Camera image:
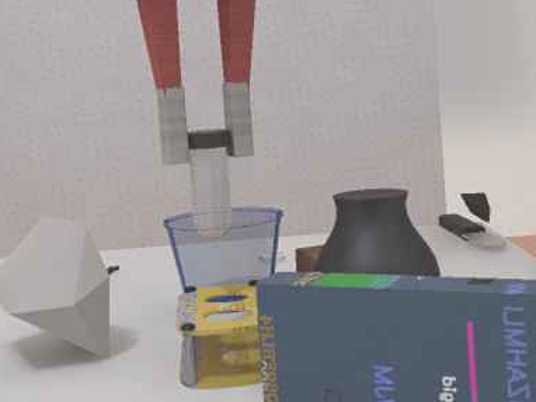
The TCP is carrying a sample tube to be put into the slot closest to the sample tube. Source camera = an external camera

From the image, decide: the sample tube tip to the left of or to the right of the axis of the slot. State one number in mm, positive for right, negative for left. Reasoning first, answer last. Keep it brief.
Tip at (214, 238), slot at (226, 296)
Gap along the axis ≈ 27.9 mm
Pushed straight in, it lands at (218, 295)
Its miss has a component of 8.2 px left
Scale that way ≈ 2.1 px/mm
Offset = 8.2 / 2.1 = 3.9 mm
Answer: -3.9
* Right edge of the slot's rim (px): (249, 294)
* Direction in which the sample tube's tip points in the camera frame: [0.07, 1.00, 0.05]
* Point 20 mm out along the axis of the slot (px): (223, 255)
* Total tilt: 1°
